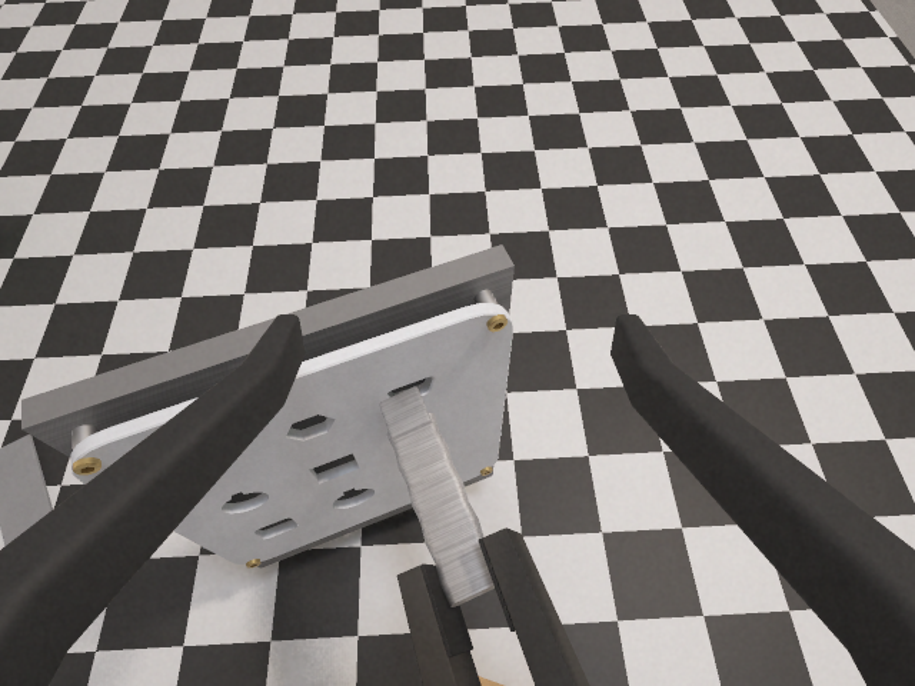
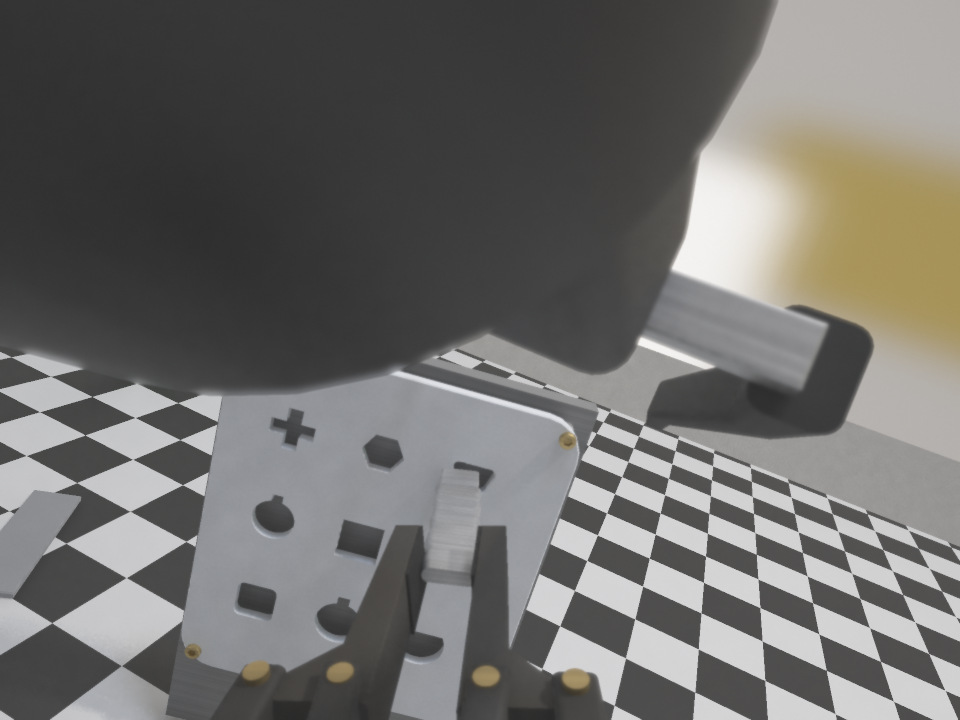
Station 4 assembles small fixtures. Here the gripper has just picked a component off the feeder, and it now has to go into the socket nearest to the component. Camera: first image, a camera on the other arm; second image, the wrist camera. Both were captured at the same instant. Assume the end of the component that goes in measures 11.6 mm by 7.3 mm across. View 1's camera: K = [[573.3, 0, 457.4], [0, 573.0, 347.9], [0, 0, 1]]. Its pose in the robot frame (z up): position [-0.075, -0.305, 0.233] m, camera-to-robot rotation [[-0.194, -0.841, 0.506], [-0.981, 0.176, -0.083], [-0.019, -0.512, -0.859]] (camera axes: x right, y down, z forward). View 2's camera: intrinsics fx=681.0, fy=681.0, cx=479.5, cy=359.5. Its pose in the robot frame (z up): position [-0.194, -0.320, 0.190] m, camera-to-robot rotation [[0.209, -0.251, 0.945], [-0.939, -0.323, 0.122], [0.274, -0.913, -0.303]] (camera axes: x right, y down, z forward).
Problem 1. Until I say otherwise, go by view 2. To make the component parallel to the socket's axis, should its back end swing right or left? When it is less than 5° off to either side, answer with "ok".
ok
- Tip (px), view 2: [459, 479]
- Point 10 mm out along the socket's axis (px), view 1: [424, 422]
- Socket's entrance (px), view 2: [471, 478]
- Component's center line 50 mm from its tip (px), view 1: [469, 576]
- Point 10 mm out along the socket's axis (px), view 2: [470, 494]
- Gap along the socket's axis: 0.6 mm
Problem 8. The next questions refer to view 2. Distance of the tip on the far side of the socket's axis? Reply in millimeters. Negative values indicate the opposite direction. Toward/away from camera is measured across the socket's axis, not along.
+0.6
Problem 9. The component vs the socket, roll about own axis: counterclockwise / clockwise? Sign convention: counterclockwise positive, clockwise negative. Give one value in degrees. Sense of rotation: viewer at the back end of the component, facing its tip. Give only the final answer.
+9
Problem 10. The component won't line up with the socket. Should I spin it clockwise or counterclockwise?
Spin it 9° clockwise.
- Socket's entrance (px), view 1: [411, 391]
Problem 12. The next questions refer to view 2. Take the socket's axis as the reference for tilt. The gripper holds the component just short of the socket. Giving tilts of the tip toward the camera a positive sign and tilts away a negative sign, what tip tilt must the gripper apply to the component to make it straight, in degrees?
+3°
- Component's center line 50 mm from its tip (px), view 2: [449, 567]
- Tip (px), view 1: [400, 399]
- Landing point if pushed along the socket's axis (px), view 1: [400, 397]
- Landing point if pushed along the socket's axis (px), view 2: [459, 478]
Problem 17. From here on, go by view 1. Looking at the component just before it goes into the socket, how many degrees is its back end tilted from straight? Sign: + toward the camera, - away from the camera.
+3°
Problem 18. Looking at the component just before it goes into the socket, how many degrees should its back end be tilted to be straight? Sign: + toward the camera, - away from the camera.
-3°
